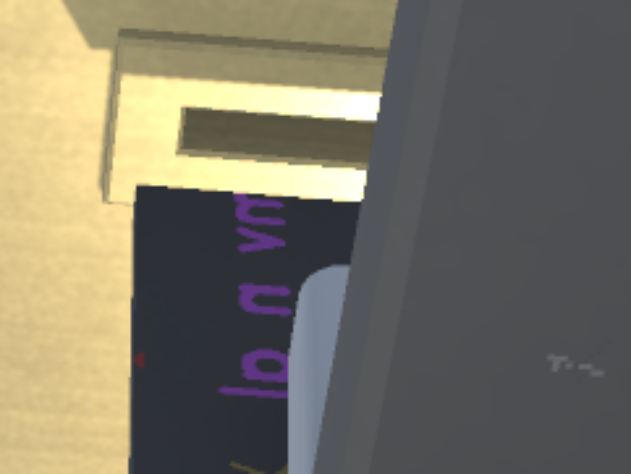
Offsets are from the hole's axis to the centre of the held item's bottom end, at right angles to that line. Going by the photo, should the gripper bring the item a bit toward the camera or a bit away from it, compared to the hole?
A bit away from the camera, 1.0 mm.
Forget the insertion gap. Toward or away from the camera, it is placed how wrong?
Too much toward the camera
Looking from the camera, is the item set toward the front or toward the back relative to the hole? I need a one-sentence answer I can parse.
It is set toward the front.
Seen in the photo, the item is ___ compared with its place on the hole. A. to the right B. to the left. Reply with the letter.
B
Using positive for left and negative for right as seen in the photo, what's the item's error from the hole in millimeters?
+3.6 mm
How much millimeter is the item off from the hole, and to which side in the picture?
3.6 mm to the left
